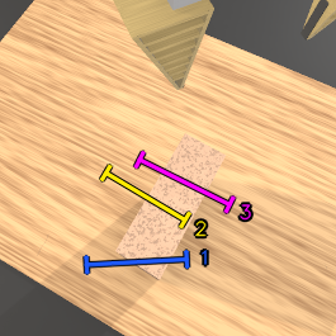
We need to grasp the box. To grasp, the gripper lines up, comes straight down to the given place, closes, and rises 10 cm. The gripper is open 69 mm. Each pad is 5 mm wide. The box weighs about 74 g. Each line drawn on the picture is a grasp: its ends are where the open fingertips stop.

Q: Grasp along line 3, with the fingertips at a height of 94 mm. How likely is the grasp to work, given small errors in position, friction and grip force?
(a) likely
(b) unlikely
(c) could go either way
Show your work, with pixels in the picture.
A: Open fingertips: (139, 159) and (229, 204)
Way in: clear.
The fingers overlap it by 4 mm from their tips.
Width at the pads: 32 mm
Once gripped, the pads press on it head-on.
Weight: about 74 g
Center of mass: (170, 212), 16 mm horizontally from the middle of where it's gripped
The pads can hold that.
Answer: a
